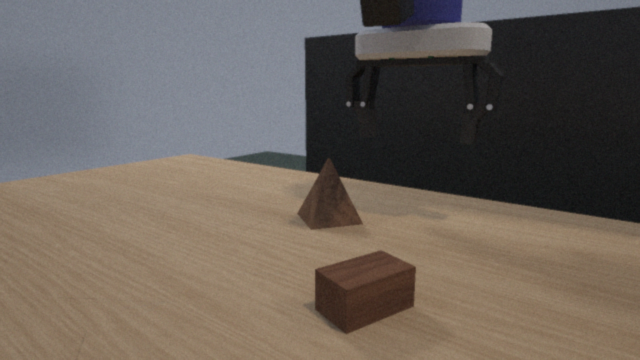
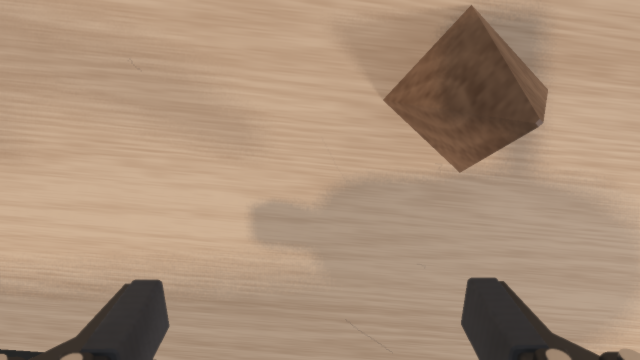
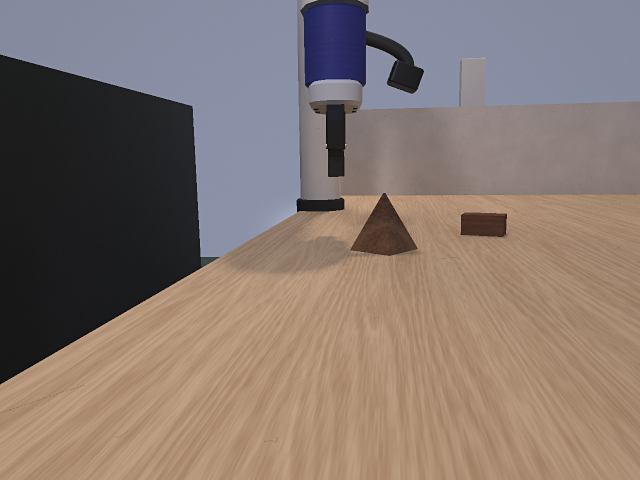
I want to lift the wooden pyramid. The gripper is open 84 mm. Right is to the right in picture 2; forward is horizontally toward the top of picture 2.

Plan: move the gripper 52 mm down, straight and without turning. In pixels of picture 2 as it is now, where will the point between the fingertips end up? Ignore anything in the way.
[315, 220]

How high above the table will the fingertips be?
22 mm

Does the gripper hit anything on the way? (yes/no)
no
